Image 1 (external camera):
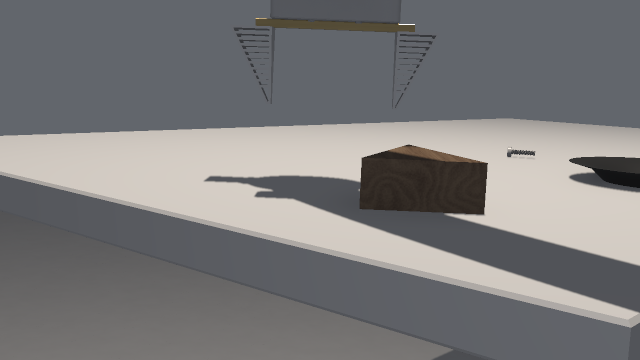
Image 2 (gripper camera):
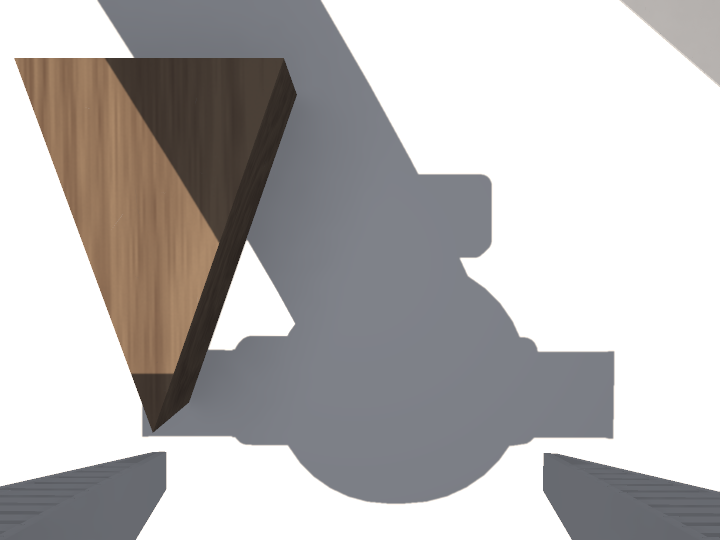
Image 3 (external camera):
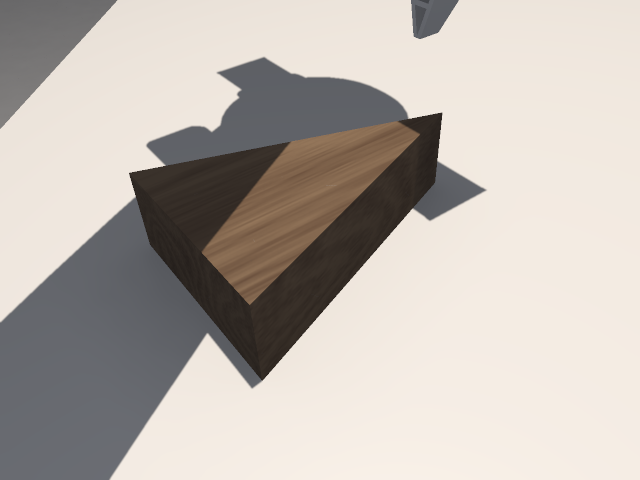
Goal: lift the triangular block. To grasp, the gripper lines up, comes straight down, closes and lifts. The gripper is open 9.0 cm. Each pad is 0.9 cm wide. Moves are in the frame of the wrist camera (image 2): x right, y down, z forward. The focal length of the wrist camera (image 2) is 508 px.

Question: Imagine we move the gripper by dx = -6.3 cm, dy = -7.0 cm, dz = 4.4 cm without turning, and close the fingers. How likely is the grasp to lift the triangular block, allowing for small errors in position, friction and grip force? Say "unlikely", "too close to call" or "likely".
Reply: likely
